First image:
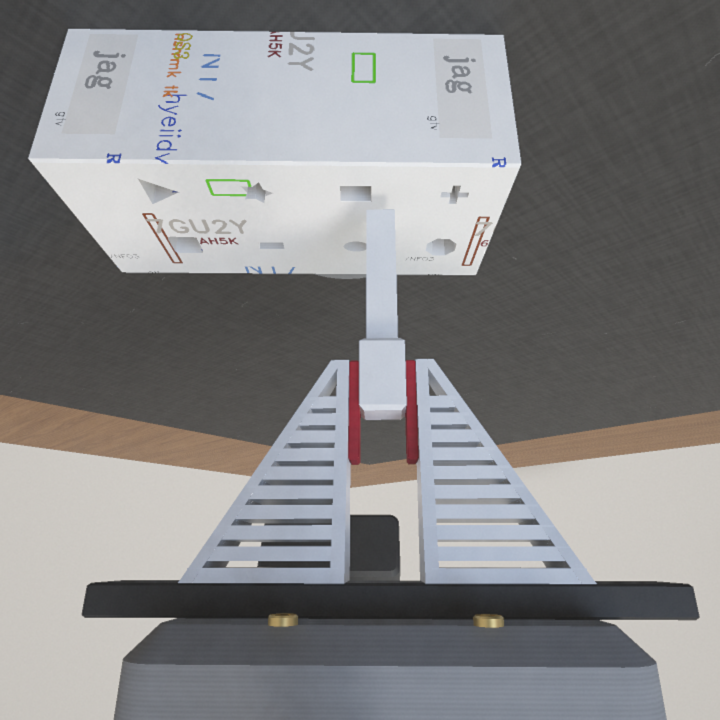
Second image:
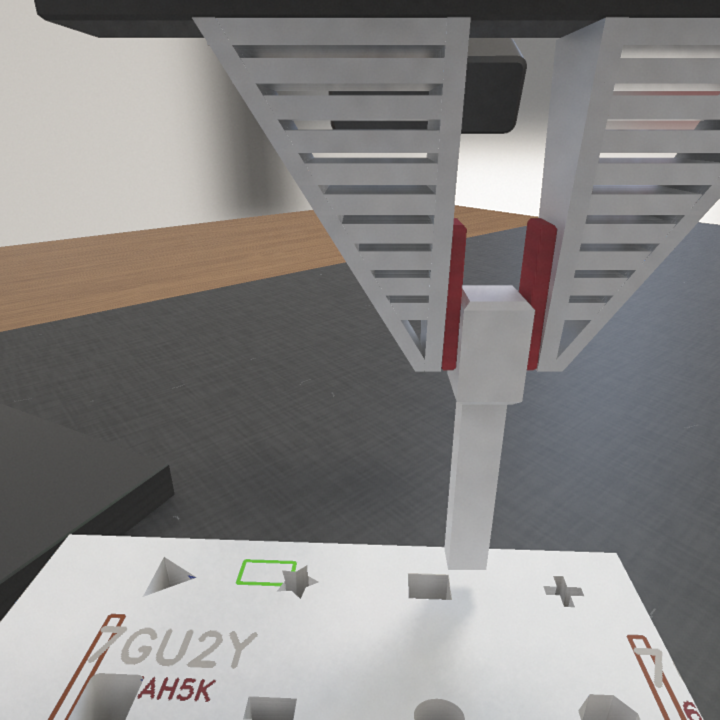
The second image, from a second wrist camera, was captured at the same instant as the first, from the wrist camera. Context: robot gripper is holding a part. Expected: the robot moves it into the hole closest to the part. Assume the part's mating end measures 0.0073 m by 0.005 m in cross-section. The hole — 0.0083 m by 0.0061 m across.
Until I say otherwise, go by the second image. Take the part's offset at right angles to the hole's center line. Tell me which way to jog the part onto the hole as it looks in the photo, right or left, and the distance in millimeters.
Left, 6.5 millimeters
